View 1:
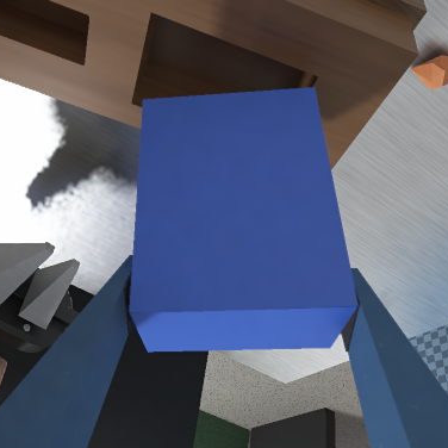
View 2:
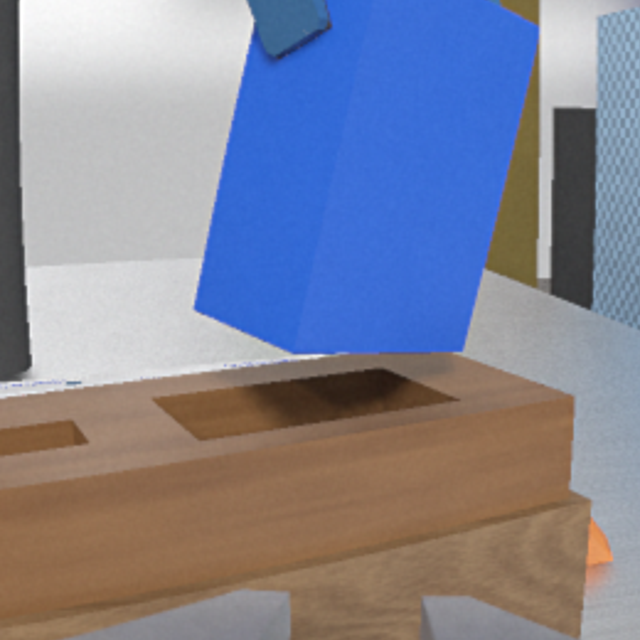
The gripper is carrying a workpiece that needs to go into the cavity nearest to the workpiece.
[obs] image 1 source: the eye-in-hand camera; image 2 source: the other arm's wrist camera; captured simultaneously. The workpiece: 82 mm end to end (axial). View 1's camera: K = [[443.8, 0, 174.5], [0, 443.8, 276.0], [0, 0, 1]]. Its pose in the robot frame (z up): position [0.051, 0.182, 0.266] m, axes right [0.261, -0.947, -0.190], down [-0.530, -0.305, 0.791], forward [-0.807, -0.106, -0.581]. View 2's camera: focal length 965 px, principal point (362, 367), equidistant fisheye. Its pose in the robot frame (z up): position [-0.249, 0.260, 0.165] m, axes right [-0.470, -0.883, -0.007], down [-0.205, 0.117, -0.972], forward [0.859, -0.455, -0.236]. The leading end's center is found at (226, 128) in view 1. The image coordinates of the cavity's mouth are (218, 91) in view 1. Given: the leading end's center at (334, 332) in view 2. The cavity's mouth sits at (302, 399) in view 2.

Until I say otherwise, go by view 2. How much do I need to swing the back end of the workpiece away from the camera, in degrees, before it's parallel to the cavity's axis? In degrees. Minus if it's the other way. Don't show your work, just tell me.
0
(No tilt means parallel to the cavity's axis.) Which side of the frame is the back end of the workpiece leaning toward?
Right
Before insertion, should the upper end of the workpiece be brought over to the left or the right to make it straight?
left
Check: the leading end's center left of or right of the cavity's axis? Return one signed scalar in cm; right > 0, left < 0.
0.8
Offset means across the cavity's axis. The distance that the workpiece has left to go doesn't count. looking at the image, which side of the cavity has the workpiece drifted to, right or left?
right
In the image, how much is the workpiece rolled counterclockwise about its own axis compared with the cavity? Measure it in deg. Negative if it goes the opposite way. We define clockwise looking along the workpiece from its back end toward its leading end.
20
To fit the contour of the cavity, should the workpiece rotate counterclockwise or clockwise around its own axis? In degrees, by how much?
Clockwise, 20 degrees
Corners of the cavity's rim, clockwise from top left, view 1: (150, 12), (318, 76), (272, 154), (131, 103)
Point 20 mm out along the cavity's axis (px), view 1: (211, 121)
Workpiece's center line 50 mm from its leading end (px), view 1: (233, 239)
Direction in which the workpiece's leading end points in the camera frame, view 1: [0.01, -0.88, 0.47]
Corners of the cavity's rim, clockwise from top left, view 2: (149, 398), (382, 367), (460, 400), (199, 441)
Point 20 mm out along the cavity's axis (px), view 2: (300, 316)
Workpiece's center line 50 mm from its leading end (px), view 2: (382, 122)
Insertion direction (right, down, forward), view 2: [0.01, 0.97, 0.24]
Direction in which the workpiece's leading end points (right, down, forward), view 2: [-0.22, 0.95, 0.21]
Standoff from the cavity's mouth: 1.6 cm
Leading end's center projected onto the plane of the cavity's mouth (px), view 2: (335, 399)
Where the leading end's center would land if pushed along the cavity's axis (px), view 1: (231, 104)
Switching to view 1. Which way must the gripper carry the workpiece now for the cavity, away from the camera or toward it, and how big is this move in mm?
Toward the camera, 5 mm.
